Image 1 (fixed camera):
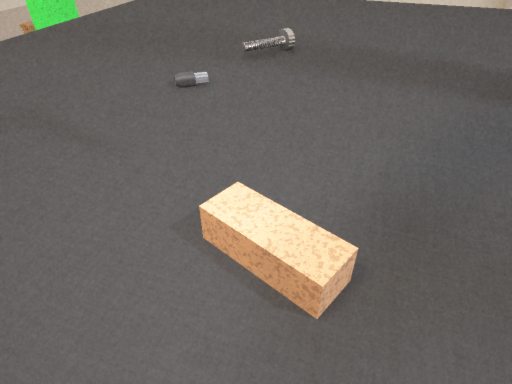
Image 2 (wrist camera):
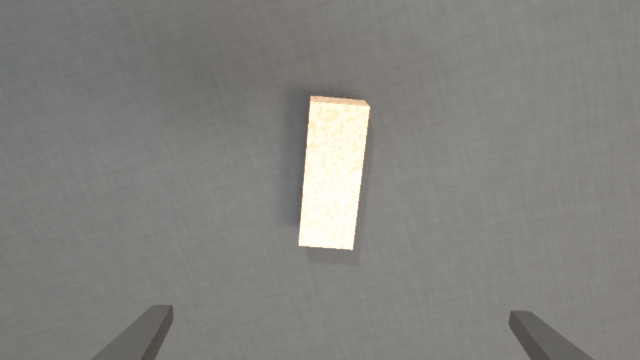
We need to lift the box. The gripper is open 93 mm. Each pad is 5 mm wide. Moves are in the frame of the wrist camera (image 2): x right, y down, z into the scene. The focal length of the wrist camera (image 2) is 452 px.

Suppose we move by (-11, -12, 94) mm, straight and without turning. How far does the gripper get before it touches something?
All the way

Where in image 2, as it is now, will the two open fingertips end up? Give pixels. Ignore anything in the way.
(213, 230) and (405, 233)

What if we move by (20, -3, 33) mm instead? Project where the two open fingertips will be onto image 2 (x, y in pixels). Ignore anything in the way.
(261, 275) and (526, 280)

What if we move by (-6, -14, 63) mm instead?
(208, 232) and (431, 236)

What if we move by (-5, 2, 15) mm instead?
(171, 302) and (472, 307)

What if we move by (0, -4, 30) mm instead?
(201, 273) and (472, 277)

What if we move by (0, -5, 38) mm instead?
(207, 265) and (465, 270)

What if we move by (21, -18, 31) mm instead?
(265, 233) and (533, 238)
